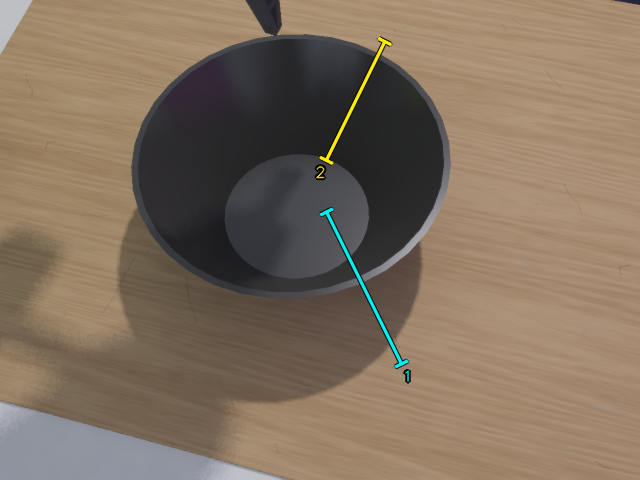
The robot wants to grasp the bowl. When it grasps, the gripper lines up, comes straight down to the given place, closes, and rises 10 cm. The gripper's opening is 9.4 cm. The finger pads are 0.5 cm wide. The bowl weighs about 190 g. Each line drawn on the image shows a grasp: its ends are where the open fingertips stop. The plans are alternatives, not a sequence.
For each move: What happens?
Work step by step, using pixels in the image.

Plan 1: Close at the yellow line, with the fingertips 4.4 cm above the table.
Open fingertips: [326, 160] and [384, 41]
Way in: clear.
The fingers overlap it by 2.2 cm from their tips.
Width at the pads: 1.6 cm
Once gripped, the pads press on it about 25° from head-on.
Weight: about 190 g
Center of mass: [294, 191], 7.6 cm horizontally from the middle of where it's gripped
That's more twist than the pads can resist.
Answer: It swings in the fingers, since they grip too far from its center of mass.

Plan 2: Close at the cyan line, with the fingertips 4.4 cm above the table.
Open fingertips: [326, 211] and [401, 363]
Way in: clear.
The fingers overlap it by 2.0 cm from their tips.
Width at the pads: 1.4 cm
Once gripped, the pads press on it about 15° from head-on.
Weight: about 190 g
Center of mass: [294, 191], 7.6 cm horizontally from the middle of where it's gripped
That's more twist than the pads can resist.
Answer: It swings in the fingers, since they grip too far from its center of mass.
